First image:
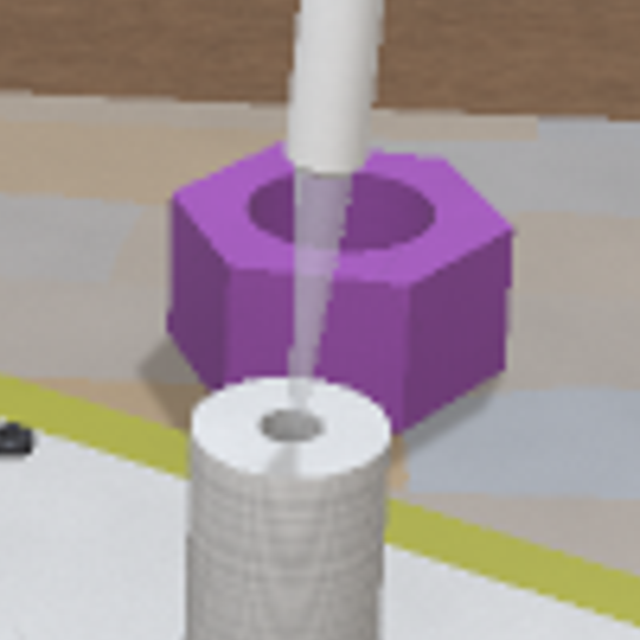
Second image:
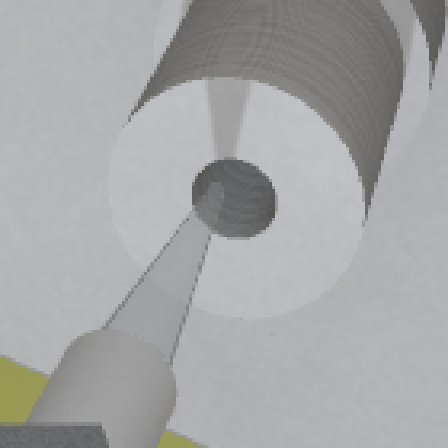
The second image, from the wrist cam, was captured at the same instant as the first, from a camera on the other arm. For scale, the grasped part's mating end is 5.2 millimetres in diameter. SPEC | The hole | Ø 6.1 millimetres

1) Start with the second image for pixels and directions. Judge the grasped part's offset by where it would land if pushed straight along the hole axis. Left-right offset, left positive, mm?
1.3 mm
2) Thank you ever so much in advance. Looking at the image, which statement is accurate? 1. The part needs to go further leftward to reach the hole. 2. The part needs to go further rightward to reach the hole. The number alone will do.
2
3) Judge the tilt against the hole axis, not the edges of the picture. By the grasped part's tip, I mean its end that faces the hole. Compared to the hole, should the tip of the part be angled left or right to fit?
Left.
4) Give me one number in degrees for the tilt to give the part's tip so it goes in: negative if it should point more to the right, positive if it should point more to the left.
+2°
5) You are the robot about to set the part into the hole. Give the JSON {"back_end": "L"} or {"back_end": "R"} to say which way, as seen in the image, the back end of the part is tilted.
{"back_end": "L"}
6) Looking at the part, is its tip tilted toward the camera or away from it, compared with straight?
toward
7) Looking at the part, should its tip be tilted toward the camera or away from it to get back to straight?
away
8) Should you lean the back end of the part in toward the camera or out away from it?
toward
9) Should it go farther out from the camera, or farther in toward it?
Farther out from the camera, 1.1 mm.
